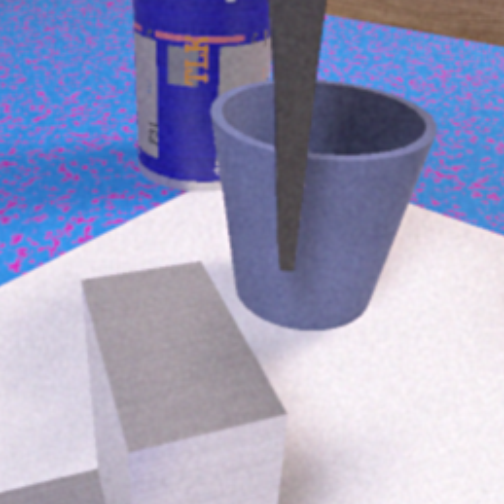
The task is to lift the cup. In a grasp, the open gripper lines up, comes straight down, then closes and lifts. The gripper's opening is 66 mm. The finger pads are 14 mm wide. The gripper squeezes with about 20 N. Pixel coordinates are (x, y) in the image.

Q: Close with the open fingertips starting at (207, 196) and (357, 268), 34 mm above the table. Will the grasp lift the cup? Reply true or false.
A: false
